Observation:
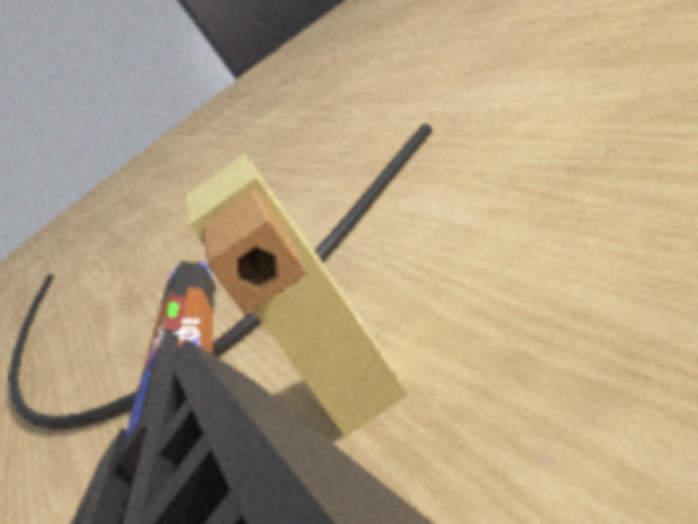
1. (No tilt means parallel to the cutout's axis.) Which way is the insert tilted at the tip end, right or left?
Right
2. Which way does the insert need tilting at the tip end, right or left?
Left
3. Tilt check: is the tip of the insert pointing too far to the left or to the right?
right
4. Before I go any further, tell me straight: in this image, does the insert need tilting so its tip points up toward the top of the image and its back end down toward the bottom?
Yes
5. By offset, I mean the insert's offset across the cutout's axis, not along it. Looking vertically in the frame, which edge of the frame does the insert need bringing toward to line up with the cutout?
The bottom edge
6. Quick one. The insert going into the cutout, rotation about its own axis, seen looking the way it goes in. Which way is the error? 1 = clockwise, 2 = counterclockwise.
2
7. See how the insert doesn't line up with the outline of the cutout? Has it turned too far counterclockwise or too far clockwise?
counterclockwise
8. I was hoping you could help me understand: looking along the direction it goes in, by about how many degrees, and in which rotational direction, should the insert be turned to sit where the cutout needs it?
20° clockwise
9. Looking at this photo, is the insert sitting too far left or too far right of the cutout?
It's sitting too far left.
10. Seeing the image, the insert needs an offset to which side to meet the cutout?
The right
